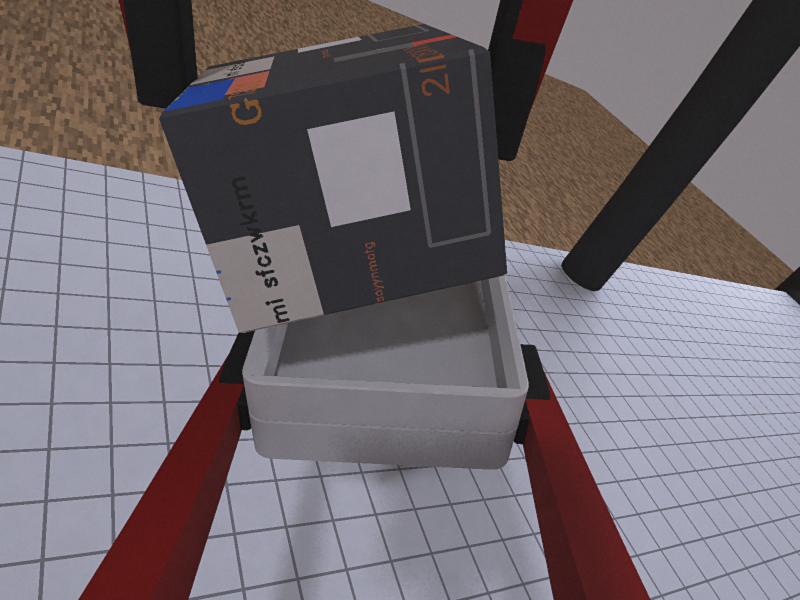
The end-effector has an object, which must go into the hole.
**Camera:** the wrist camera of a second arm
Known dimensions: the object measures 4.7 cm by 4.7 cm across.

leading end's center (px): (362, 249)
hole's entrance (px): (390, 298)
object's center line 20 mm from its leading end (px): (341, 155)
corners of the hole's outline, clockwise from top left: (301, 236), (485, 247), (509, 381), (262, 368)
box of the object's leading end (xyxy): [244, 191, 502, 332]
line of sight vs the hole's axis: 52°
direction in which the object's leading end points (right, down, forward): [0.16, 0.85, 0.51]
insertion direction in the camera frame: [-0.05, 0.79, 0.62]
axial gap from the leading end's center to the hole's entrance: 15.0 mm
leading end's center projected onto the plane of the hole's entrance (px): (361, 306)
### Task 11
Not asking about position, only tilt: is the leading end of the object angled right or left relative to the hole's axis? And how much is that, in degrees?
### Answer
12° right
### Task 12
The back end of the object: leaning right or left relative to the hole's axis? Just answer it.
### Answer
left
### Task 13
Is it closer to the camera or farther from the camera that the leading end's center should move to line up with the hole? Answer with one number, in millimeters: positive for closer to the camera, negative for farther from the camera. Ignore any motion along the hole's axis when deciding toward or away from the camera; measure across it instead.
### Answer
-3.0
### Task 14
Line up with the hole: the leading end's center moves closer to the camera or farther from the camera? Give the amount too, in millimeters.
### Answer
3.0 mm farther
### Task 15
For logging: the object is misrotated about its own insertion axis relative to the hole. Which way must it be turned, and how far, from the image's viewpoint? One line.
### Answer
clockwise 10 degrees
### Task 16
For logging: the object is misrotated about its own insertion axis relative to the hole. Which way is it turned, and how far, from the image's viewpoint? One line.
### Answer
counterclockwise 10 degrees
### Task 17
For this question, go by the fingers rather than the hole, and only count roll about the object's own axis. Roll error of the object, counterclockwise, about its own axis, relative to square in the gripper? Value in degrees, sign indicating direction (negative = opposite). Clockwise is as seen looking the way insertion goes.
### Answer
+9
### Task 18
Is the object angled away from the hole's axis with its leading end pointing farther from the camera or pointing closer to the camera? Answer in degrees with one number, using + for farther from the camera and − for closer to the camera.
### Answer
-8
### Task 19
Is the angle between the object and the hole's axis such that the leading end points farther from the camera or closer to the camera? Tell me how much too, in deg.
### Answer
8° closer
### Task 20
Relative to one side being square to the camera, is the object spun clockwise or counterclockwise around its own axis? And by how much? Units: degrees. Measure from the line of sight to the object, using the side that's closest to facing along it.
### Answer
0°
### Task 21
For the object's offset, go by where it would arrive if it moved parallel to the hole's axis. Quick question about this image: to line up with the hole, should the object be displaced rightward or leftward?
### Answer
It should be displaced rightward.
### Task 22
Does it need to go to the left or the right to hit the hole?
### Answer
right
